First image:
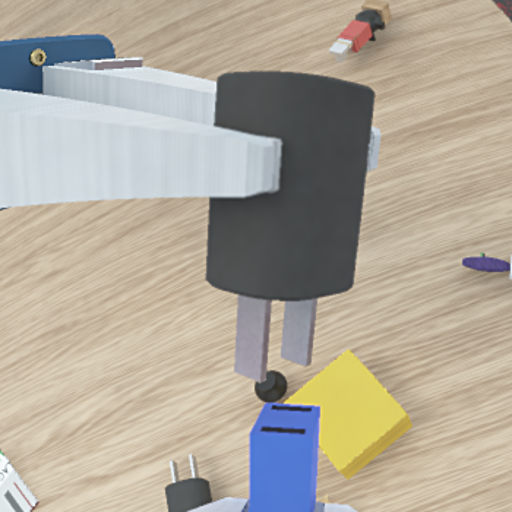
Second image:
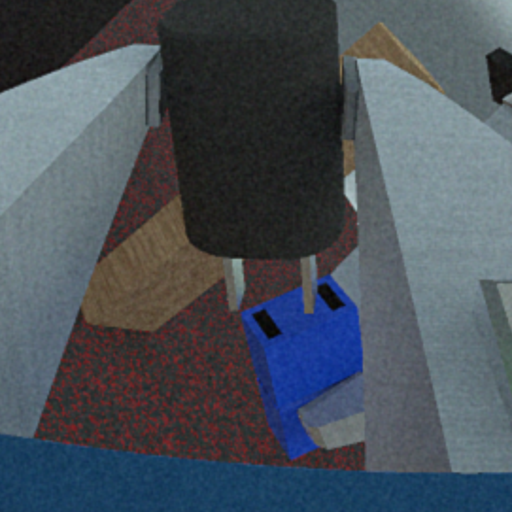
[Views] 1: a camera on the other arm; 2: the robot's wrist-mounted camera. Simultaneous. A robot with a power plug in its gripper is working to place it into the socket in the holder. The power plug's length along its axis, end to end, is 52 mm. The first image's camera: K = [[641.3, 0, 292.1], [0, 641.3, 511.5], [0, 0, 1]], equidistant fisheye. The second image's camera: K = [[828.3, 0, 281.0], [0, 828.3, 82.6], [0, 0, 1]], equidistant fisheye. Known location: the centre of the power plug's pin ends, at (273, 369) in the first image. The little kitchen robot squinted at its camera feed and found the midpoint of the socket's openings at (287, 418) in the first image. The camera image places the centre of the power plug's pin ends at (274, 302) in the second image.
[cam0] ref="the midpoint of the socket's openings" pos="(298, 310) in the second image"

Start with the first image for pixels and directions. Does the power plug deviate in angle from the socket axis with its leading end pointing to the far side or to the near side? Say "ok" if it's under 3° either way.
Far side

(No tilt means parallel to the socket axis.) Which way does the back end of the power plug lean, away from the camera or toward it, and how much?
Toward the camera, 7 degrees.

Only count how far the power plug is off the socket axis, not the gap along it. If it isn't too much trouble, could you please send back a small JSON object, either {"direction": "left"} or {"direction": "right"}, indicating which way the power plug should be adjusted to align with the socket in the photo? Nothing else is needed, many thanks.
{"direction": "right"}

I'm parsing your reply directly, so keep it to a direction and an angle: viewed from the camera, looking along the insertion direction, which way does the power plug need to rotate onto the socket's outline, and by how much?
counterclockwise 33°

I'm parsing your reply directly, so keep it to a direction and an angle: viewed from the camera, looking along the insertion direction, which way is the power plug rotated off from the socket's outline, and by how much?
clockwise 33°

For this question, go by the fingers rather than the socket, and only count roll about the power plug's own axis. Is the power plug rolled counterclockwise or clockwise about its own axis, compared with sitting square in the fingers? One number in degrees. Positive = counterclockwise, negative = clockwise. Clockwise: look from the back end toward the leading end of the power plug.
-5

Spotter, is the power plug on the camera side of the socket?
No

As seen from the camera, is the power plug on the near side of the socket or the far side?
far

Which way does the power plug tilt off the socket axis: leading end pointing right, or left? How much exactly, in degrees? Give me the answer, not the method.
Left, 3°
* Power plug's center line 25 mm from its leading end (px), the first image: (284, 234)
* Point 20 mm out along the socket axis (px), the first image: (290, 307)
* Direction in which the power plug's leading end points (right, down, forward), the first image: [-0.08, 0.84, 0.54]
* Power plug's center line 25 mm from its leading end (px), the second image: (262, 175)
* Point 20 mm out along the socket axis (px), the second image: (282, 225)
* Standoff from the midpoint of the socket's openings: 7.6 mm
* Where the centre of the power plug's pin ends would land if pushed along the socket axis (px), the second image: (280, 332)
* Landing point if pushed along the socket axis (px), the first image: (272, 409)

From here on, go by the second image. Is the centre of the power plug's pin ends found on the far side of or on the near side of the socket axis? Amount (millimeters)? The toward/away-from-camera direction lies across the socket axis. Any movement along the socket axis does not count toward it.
Near side, 4.9 mm
